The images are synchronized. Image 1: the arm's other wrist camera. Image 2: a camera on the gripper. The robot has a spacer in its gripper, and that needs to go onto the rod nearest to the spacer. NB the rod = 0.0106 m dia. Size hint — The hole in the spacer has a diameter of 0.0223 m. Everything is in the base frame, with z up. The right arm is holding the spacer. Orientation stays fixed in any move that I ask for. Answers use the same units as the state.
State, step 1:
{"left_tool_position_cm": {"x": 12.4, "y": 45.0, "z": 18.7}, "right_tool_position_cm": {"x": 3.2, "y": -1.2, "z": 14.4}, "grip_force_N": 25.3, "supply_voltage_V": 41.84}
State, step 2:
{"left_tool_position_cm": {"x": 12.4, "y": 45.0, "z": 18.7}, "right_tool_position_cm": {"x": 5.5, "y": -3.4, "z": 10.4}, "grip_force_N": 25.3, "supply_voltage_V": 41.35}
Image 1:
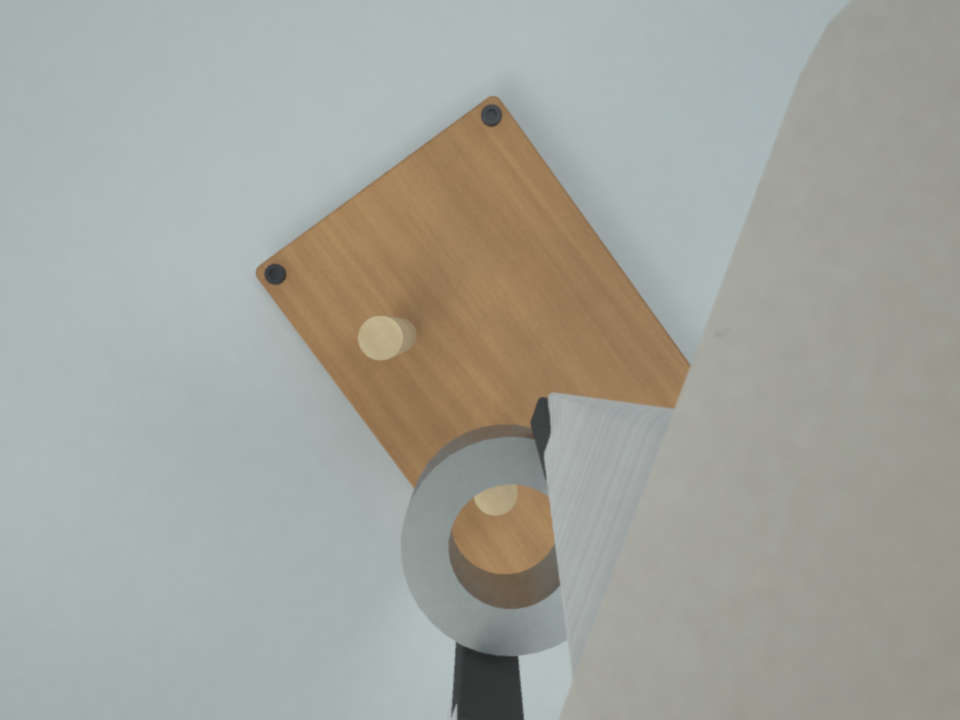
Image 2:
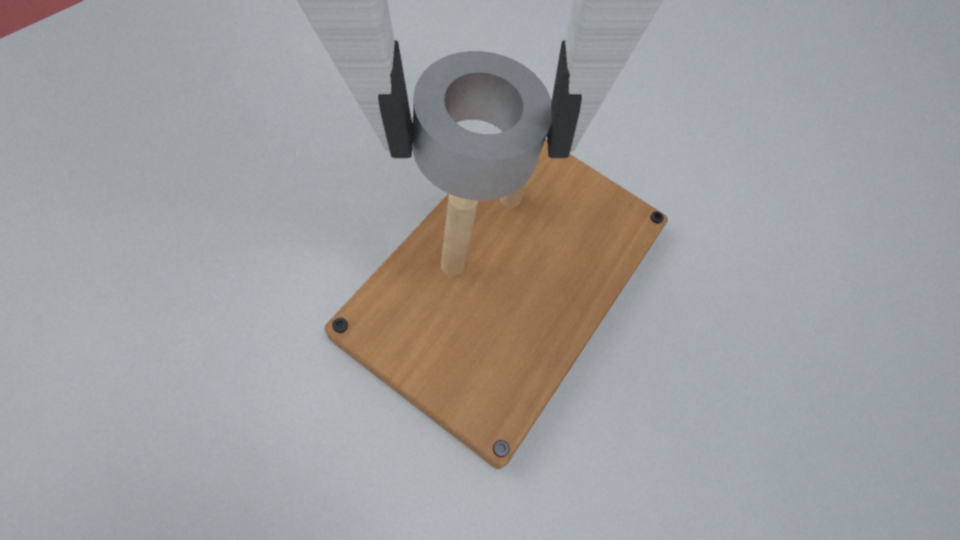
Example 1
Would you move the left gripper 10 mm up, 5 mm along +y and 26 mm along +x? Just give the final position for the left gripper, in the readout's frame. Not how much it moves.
{"x": 15.0, "y": 45.5, "z": 19.7}

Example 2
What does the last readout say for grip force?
25.3 N
